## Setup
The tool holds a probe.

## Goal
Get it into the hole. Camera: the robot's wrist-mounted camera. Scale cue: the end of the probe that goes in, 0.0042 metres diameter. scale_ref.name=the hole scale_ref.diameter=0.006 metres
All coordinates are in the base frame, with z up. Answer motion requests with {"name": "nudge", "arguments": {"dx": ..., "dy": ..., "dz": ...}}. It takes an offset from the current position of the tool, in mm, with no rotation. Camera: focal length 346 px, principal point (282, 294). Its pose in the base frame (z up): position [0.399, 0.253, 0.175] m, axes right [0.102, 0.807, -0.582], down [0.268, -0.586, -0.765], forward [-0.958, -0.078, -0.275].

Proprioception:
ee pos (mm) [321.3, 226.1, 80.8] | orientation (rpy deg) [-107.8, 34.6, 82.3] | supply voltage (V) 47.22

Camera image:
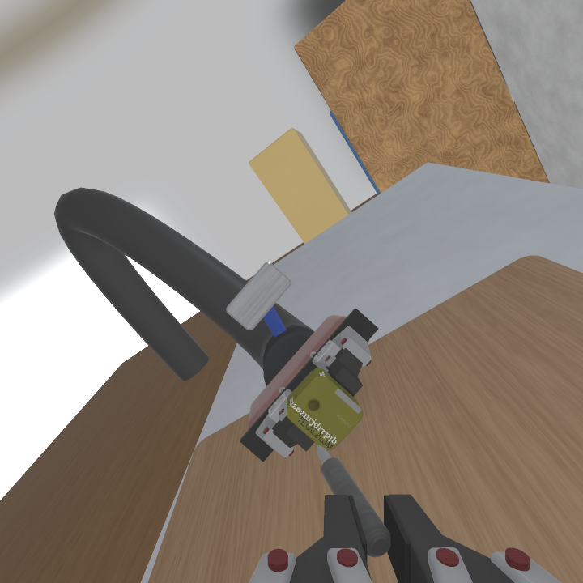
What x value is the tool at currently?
321.3 mm
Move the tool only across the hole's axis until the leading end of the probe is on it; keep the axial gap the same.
{"name": "nudge", "arguments": {"dx": -1.5, "dy": 4.6, "dz": 5.1}}
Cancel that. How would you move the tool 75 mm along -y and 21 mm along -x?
{"name": "nudge", "arguments": {"dx": -21.0, "dy": -75.0, "dz": 0.0}}
